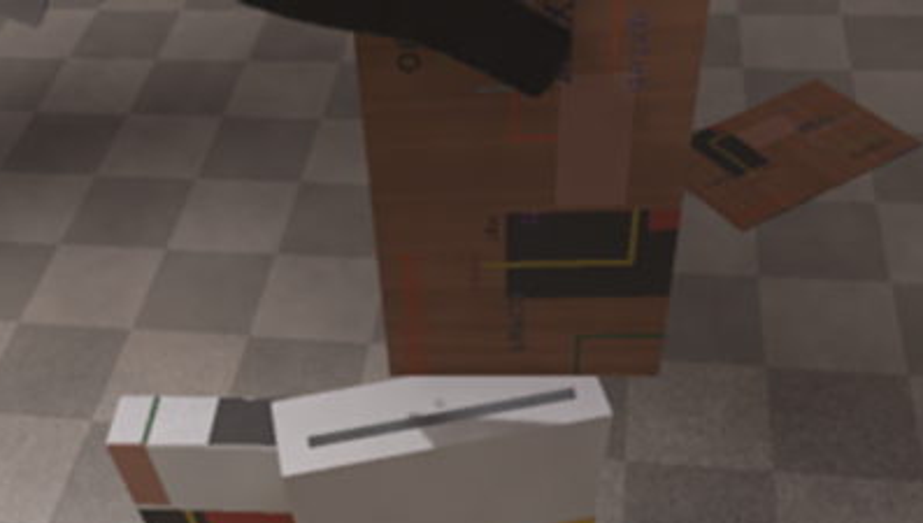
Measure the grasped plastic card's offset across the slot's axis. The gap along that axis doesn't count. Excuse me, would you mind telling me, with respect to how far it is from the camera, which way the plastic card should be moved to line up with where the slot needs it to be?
Nearer the camera

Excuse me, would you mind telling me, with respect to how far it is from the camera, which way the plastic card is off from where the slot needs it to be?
Too far from the camera

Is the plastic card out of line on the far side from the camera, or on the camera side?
On the far side from the camera, 6.1 mm.

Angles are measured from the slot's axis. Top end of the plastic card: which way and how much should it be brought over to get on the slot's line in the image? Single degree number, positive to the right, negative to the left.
2°

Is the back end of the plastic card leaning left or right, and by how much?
Left, 2°

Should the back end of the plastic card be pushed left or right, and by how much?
Right, 2°

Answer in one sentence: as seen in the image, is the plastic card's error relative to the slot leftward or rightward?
Its error is rightward.

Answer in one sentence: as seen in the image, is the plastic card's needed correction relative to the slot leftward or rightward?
Its needed correction is leftward.

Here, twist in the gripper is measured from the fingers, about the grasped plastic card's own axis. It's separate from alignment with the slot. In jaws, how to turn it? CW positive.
-16°

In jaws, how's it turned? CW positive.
+16°

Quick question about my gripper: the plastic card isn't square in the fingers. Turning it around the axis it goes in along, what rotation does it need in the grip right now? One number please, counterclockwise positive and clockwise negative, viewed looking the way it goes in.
16°

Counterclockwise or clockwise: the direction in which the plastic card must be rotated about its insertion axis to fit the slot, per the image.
counterclockwise

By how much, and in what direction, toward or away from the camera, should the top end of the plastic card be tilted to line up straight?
11° toward the camera
